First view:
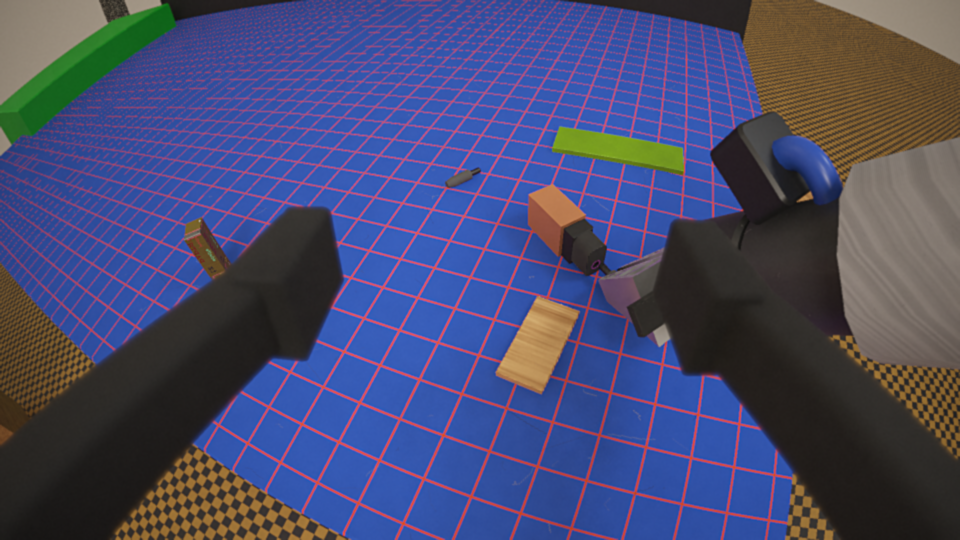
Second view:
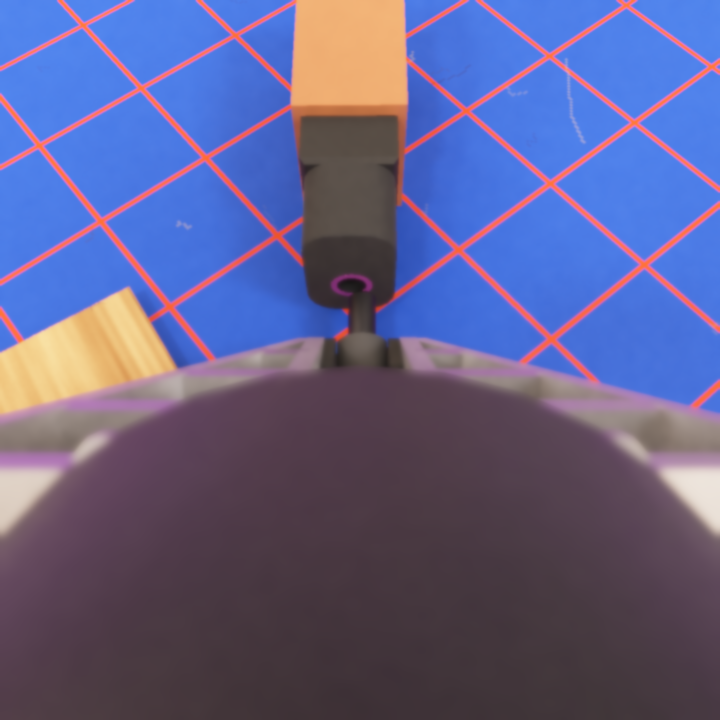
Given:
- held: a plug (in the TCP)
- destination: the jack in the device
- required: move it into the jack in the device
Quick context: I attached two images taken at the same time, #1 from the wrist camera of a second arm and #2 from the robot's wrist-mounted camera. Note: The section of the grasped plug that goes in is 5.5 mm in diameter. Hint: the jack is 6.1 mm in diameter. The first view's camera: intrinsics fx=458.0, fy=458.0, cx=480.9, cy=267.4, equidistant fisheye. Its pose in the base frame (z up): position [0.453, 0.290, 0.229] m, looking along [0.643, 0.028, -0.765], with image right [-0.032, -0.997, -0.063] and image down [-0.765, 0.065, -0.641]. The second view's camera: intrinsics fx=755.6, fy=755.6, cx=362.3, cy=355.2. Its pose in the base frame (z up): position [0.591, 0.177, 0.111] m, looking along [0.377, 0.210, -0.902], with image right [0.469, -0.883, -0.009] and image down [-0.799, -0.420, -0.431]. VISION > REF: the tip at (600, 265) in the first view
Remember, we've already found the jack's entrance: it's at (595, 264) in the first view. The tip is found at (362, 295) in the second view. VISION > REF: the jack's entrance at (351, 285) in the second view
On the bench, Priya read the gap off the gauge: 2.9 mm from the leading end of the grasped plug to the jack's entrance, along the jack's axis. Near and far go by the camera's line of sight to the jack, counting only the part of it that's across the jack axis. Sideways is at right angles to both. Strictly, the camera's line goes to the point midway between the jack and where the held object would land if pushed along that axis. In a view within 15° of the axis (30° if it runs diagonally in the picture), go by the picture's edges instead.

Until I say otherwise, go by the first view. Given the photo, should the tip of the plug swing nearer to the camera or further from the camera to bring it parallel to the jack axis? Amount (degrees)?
0°

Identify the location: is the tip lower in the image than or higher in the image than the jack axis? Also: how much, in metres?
higher, 0.0023 m

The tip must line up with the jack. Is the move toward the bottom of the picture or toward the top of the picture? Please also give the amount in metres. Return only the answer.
down, 0.0023 m
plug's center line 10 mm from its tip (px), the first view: (609, 274)
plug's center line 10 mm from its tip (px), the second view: (362, 339)
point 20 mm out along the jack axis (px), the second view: (351, 375)
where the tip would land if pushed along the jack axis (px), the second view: (362, 282)
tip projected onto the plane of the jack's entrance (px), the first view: (598, 262)
